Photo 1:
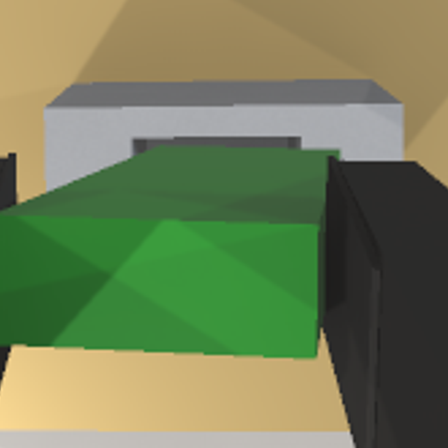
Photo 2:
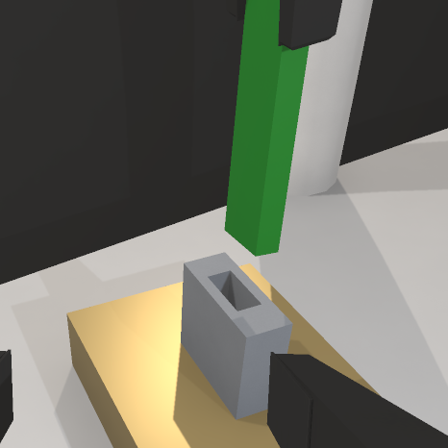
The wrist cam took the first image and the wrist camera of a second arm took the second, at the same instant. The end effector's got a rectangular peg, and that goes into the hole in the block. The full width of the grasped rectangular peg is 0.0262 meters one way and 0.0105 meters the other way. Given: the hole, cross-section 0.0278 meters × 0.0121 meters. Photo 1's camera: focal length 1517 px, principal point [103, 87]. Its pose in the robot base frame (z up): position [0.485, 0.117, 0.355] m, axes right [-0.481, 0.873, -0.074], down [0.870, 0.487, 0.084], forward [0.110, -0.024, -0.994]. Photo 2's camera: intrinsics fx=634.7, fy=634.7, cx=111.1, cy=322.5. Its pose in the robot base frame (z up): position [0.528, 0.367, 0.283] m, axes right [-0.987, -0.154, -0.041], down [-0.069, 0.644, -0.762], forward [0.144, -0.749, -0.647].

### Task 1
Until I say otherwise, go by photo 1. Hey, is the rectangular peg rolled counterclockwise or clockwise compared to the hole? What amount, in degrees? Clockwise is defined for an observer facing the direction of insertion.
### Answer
clockwise, 1°
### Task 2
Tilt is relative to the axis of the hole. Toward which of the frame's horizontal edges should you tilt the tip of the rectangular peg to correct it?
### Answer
Toward the top edge
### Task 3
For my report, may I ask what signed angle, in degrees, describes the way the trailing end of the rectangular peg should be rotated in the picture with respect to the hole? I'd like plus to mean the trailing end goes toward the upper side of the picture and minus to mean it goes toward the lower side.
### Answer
-4°
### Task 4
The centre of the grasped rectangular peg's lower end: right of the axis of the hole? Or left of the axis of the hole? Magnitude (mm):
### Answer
right, 5 mm
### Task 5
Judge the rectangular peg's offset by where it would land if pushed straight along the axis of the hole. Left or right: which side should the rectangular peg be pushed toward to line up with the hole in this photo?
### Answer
left
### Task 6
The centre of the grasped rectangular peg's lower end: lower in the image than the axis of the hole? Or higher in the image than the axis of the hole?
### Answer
higher
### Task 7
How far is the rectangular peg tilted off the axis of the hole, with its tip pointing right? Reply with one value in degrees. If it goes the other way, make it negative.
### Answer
6
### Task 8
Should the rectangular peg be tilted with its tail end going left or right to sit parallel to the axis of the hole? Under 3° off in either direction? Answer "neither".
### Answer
right
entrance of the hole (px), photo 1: [216, 173]
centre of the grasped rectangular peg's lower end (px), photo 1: [248, 183]
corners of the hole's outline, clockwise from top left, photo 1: [131, 137], [301, 135], [302, 209], [133, 210]
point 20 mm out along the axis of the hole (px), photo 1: [216, 192]
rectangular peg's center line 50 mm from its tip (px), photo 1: [215, 218]
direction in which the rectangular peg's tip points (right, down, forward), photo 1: [0.17, -0.02, 0.99]
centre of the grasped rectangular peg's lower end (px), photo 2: [250, 240]
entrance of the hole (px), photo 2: [233, 290]
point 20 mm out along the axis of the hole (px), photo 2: [237, 253]
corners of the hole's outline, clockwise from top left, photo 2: [207, 276], [230, 270], [261, 304], [237, 311]
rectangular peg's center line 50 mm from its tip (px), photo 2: [265, 120]
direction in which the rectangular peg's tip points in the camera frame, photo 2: [0.01, 0.83, 0.56]
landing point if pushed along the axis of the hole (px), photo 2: [244, 294]
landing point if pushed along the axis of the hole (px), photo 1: [245, 157]
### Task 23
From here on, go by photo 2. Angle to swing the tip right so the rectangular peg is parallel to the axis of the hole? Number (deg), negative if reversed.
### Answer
0
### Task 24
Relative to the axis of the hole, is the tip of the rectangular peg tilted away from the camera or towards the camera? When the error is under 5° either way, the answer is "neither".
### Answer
towards
